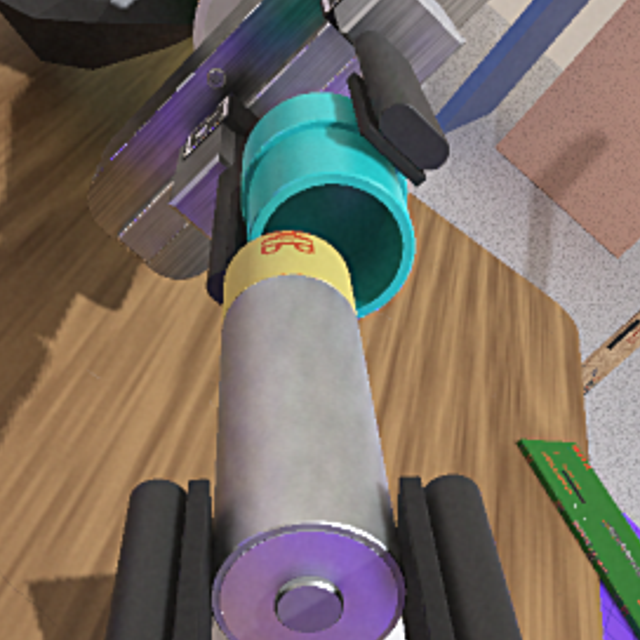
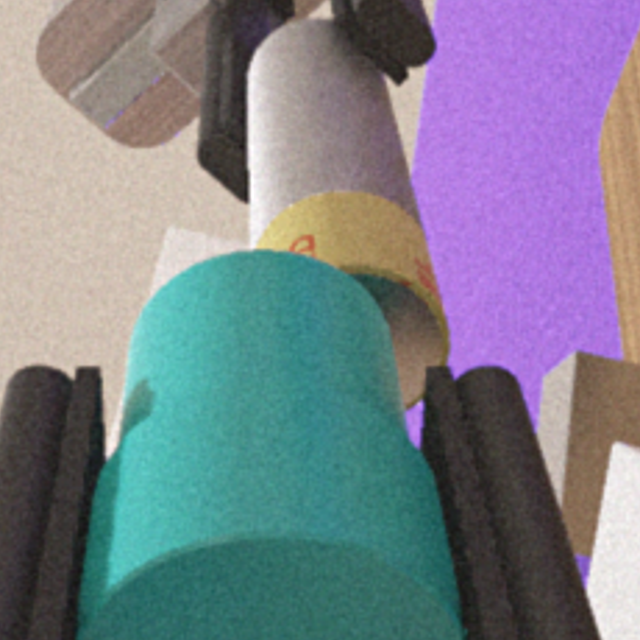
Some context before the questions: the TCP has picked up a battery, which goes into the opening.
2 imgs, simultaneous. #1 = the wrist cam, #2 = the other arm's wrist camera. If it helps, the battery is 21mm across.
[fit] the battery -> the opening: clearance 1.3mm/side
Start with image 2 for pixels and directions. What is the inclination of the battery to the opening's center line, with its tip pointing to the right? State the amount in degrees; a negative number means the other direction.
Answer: 0

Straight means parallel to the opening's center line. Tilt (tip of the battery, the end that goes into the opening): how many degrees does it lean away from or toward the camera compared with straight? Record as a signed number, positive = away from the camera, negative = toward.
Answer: -2°

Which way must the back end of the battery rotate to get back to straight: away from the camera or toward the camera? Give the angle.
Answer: Toward the camera, 2°
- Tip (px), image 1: (287, 287)
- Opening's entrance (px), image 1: (331, 251)
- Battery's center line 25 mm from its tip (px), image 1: (292, 369)
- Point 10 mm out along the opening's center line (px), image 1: (334, 278)
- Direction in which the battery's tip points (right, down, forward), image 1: [-0.01, -0.45, 0.89]
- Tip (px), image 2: (351, 350)
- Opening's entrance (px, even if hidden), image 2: (260, 358)
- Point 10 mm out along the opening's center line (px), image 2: (258, 301)
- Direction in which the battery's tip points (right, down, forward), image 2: [-0.01, 0.42, -0.91]
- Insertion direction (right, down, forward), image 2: [0.00, 0.45, -0.89]
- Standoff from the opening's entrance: 0.4 mm
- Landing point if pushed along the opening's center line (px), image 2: (352, 352)
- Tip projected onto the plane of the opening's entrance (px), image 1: (287, 286)
